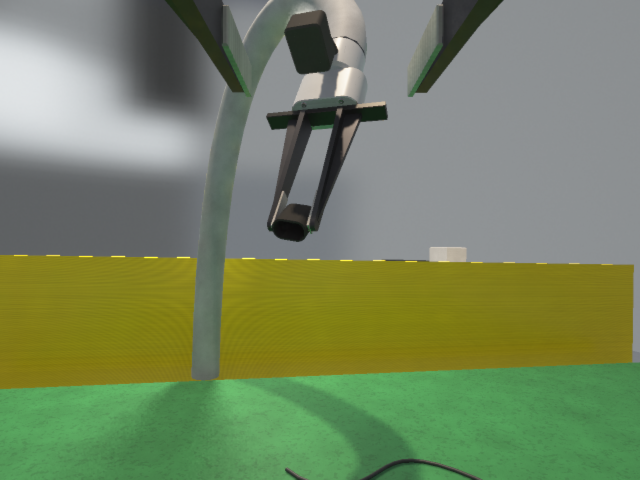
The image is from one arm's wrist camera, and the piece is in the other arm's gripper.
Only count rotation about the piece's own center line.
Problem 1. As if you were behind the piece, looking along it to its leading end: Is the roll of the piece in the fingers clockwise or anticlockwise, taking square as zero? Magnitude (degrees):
9.8° anticlockwise
